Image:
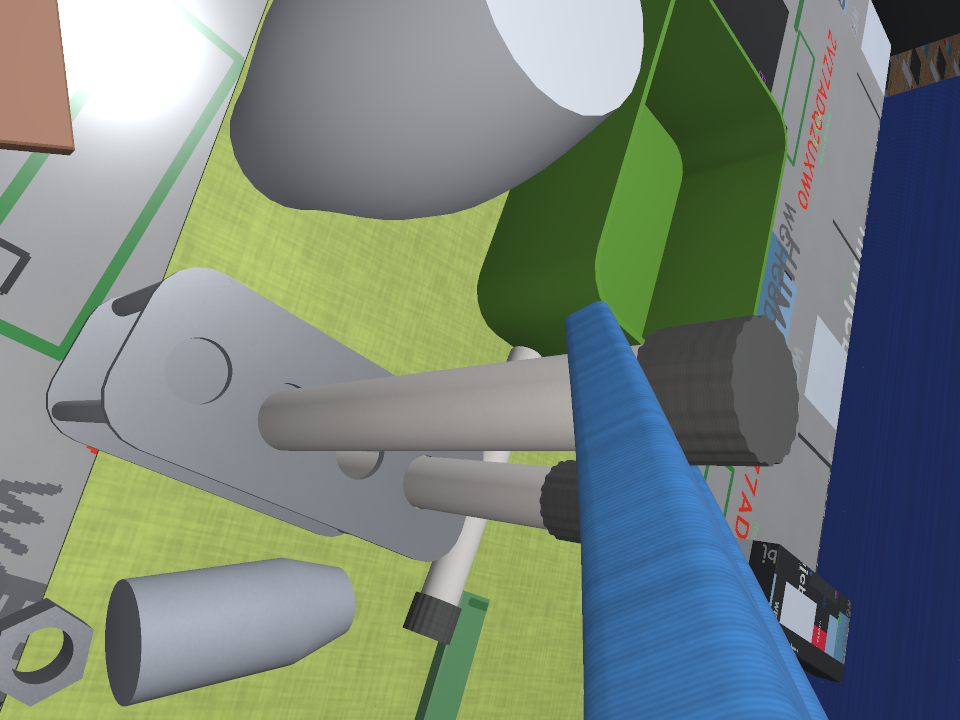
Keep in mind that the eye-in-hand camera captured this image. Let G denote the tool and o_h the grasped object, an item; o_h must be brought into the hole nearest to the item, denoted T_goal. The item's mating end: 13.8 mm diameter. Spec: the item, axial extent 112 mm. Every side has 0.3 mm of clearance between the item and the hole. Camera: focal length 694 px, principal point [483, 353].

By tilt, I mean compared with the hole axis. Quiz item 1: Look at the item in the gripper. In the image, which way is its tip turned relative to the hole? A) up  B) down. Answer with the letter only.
B
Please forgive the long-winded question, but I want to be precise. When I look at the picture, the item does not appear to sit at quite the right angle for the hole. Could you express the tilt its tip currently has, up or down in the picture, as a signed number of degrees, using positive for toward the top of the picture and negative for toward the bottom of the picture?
-2°
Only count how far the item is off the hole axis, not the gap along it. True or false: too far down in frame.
True
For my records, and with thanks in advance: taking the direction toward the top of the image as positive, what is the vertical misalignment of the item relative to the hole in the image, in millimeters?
-1 mm
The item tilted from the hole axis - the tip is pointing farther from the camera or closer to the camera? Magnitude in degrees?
closer, 1 degree
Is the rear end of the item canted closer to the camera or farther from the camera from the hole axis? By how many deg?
farther, 1 degree
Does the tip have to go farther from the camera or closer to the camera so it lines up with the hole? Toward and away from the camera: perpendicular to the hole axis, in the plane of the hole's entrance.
farther
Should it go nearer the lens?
No
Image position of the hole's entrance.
[286, 414]
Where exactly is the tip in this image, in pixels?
[284, 420]
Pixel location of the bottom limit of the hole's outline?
[285, 445]
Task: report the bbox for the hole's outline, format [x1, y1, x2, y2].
[257, 383, 314, 445]
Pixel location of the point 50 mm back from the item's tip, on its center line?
[421, 411]
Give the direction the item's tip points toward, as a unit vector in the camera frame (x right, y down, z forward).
[-0.69, 0.10, 0.71]
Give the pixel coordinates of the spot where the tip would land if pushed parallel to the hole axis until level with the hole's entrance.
[280, 420]
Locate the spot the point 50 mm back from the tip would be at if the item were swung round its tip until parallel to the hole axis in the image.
[416, 423]
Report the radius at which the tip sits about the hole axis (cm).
0.2 cm
